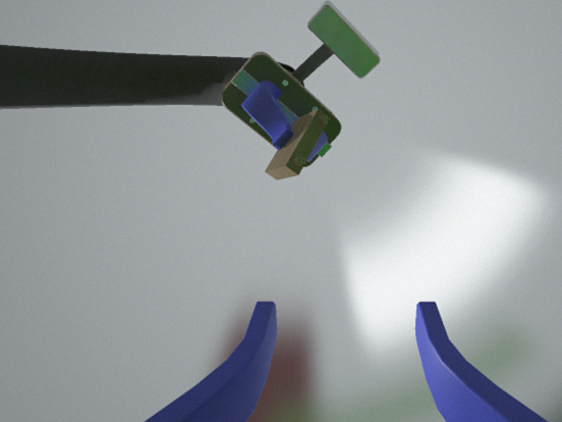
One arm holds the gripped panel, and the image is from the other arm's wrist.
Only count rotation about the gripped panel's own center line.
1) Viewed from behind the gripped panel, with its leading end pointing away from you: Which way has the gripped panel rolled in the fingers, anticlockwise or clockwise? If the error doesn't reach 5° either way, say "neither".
neither
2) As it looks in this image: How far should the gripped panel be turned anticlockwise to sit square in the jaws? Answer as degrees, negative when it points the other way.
-3
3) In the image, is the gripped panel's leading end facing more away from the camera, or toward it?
Toward
